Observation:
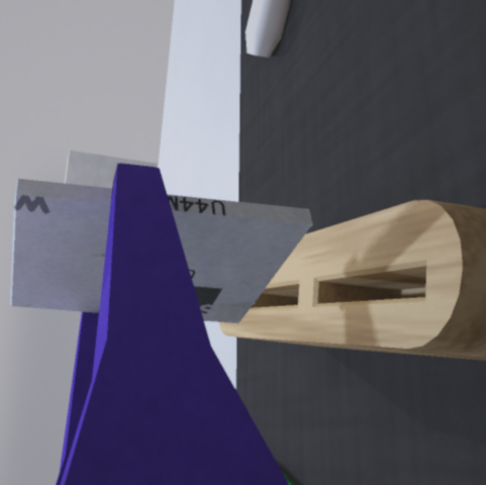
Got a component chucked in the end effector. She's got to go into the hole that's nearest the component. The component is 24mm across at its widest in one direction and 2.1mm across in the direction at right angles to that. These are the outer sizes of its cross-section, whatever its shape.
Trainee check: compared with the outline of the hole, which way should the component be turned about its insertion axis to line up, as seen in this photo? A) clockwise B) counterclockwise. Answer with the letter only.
A
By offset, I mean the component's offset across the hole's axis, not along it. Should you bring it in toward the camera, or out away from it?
Out away from it
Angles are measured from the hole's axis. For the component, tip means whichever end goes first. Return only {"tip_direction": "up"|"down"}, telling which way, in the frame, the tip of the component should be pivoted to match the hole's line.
{"tip_direction": "down"}
